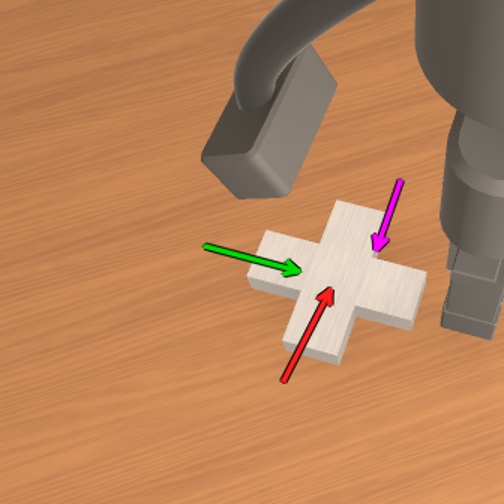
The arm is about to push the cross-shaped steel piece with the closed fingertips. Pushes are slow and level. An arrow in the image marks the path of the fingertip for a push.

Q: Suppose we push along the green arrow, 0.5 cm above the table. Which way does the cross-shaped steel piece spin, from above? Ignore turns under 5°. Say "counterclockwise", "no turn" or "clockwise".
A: no turn
